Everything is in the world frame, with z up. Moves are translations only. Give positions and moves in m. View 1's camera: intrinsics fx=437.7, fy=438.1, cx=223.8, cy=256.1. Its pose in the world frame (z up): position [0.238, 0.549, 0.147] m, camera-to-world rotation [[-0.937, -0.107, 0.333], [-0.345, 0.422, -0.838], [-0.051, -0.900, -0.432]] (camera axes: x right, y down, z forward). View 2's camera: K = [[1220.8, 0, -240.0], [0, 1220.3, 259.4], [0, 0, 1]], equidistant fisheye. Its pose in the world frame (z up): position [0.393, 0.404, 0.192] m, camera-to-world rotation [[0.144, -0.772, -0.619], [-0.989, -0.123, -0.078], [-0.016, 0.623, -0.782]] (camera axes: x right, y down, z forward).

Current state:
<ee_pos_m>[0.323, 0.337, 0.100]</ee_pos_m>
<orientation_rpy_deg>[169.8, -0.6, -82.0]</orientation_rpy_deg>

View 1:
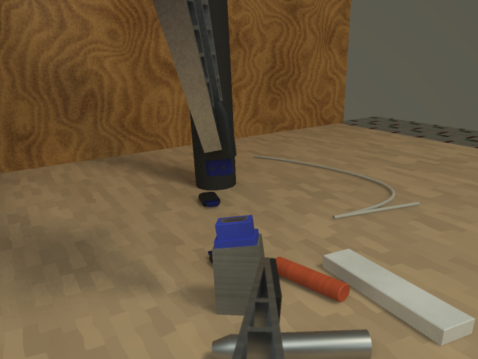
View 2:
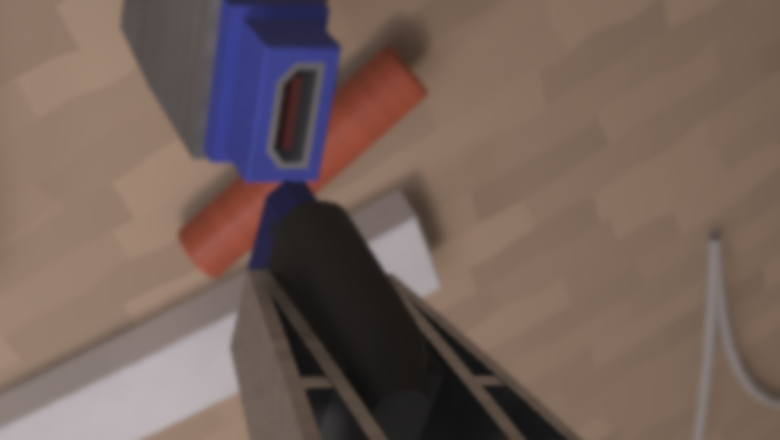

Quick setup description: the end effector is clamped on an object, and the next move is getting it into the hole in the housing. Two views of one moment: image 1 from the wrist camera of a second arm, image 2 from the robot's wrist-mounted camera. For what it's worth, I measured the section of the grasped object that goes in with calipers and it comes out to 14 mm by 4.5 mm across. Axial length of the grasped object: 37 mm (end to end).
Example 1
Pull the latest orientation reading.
[169.8, -0.6, -82.0]
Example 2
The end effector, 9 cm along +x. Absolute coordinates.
[0.413, 0.337, 0.100]
